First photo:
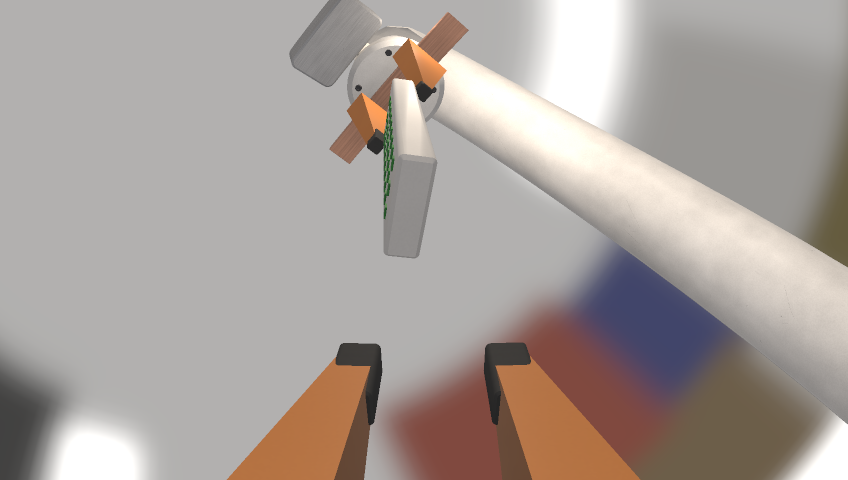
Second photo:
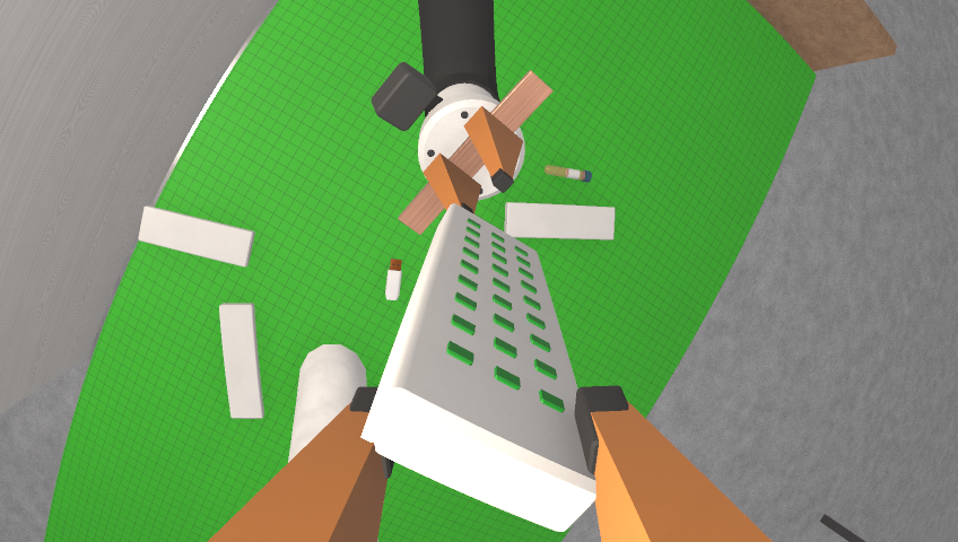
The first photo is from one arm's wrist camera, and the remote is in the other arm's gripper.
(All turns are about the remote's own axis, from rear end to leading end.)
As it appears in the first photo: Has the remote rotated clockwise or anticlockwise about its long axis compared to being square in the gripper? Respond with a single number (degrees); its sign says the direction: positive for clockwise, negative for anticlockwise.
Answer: -32
